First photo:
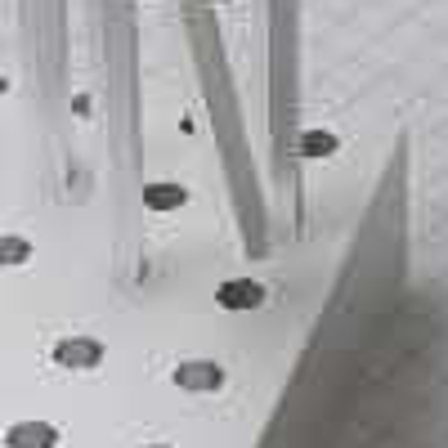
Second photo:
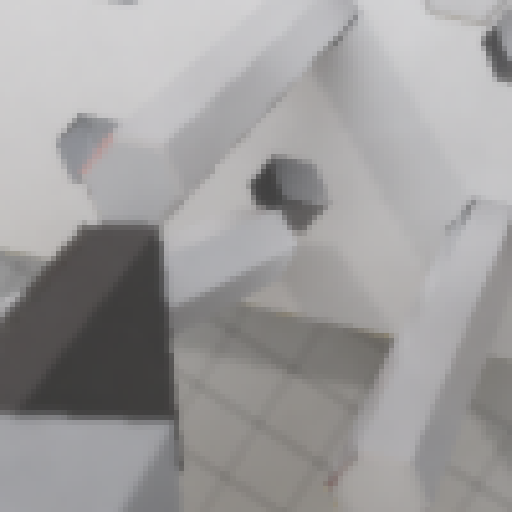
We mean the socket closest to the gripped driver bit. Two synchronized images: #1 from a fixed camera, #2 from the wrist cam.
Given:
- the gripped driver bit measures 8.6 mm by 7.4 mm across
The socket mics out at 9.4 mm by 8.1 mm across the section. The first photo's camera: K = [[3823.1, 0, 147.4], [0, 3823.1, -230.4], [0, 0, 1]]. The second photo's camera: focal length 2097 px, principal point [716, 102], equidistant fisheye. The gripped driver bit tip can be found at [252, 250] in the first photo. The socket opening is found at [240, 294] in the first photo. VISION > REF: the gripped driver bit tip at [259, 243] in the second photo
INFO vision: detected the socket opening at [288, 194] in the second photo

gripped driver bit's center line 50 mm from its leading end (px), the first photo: [188, 11]
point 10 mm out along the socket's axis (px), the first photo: [239, 247]
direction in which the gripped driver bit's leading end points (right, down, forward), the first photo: [0.22, 0.84, 0.50]
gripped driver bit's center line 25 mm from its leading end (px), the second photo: [186, 276]
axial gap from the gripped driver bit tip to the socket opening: 10.1 mm
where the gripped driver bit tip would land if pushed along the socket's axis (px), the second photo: [281, 214]
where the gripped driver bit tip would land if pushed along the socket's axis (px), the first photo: [253, 298]

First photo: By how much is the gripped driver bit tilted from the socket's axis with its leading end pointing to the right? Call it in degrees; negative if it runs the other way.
+11

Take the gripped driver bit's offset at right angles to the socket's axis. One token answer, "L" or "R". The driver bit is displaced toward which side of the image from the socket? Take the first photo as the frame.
R

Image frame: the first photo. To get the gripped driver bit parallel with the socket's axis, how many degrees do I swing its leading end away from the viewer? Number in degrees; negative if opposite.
0

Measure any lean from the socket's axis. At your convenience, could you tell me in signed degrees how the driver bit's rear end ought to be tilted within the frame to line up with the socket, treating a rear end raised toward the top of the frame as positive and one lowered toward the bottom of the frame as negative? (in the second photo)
-11°

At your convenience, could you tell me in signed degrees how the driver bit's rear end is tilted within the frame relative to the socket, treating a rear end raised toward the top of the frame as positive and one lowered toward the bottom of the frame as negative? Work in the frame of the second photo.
+11°
